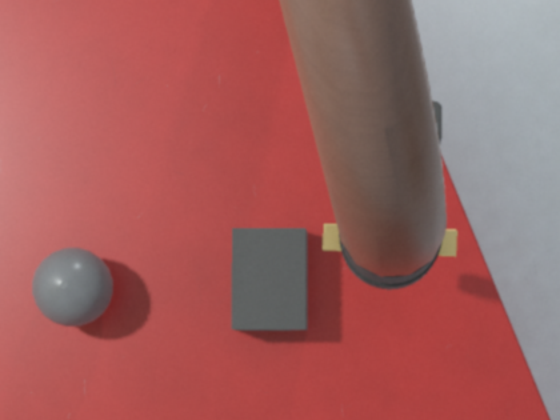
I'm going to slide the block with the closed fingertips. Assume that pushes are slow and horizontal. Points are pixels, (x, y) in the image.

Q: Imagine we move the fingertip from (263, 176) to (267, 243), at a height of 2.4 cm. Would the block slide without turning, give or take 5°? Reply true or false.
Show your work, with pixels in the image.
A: In the image, it goes mostly down.
The center of mass is at (270, 279).
The push's line passes through the center of mass.
Pushing down, through the center of mass, slides it with almost no turn.
Answer: true
